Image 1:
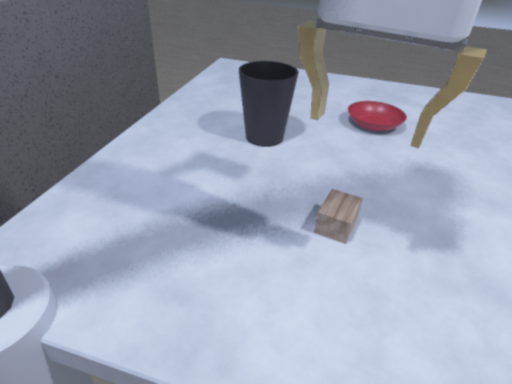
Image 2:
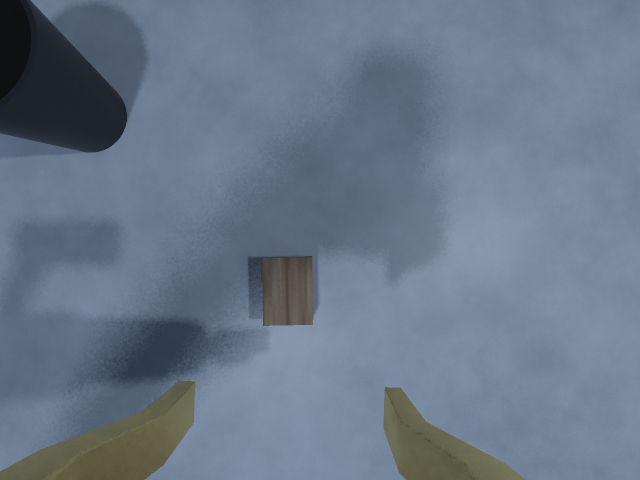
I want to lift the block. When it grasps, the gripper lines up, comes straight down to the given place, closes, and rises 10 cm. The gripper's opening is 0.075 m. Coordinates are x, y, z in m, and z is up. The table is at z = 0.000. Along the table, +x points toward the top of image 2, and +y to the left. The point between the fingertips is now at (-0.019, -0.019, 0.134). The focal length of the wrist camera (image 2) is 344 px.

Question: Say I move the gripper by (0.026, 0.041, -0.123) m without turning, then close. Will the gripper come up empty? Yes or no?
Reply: Yes
